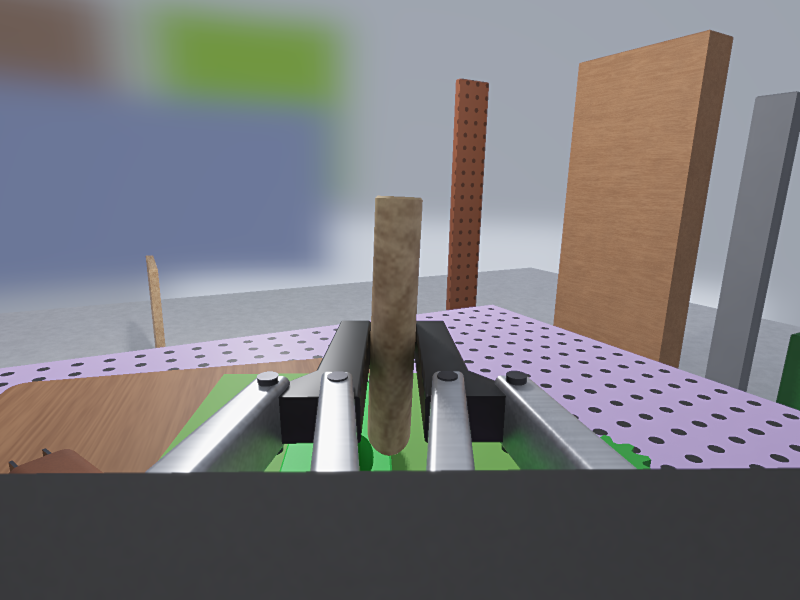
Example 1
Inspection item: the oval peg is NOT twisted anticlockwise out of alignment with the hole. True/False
True
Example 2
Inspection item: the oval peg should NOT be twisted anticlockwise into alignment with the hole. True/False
False
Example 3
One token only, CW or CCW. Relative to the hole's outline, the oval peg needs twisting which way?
CCW
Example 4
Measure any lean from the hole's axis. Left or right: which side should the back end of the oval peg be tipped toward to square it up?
Left
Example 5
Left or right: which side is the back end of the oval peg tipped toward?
Right
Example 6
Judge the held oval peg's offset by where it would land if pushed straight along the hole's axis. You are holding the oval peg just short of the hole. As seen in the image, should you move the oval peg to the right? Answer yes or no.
No
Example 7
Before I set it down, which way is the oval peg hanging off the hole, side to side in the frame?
Right
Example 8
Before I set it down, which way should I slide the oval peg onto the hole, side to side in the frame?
Left
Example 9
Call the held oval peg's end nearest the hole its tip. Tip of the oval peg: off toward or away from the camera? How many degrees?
Toward, 2°
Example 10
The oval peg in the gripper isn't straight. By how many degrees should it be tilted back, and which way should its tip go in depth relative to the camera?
2°, tip away from the camera
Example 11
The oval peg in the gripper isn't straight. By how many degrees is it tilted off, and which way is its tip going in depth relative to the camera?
2°, tip toward the camera
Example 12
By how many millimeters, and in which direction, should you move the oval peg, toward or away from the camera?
8.5 mm away from the camera
